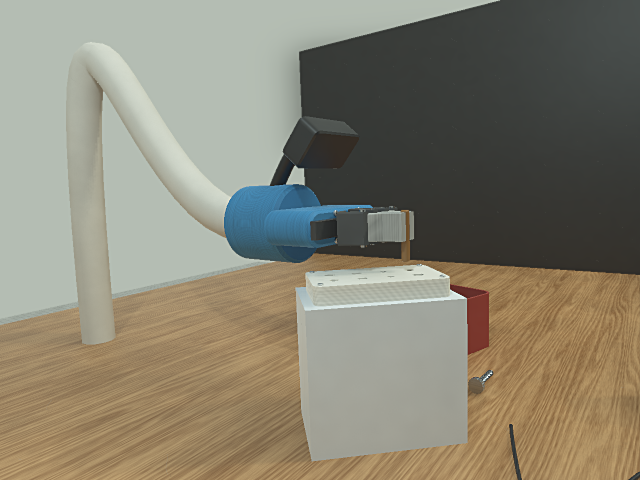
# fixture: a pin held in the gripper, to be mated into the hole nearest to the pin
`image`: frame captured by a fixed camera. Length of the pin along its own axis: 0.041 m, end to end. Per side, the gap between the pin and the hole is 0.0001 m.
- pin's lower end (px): [405, 261]
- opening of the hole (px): [409, 270]
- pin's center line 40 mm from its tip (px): [404, 210]
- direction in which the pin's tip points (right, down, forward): [0.04, 0.99, 0.12]
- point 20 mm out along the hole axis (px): [409, 245]
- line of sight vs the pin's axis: 81°
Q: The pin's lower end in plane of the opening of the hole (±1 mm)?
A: no
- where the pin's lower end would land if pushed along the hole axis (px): [405, 270]
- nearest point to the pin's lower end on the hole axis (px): [409, 260]
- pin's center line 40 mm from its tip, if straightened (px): [404, 210]
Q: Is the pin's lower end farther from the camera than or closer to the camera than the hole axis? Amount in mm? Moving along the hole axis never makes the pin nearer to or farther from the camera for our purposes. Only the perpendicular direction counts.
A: Unclear from this view: probably between 10.0 mm closer and 8.0 mm farther. I'd look again from closer, or from another side.
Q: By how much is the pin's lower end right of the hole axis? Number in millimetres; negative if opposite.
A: -2.8
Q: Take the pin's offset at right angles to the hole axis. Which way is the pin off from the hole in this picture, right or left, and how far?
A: Left, 2.8 mm
